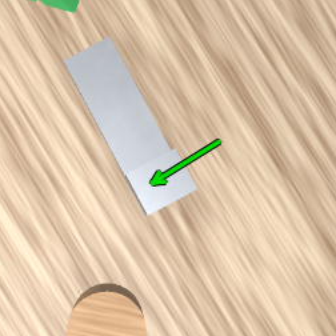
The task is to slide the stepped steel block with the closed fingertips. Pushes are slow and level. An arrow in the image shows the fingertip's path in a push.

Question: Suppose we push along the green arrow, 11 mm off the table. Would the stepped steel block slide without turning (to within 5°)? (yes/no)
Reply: no
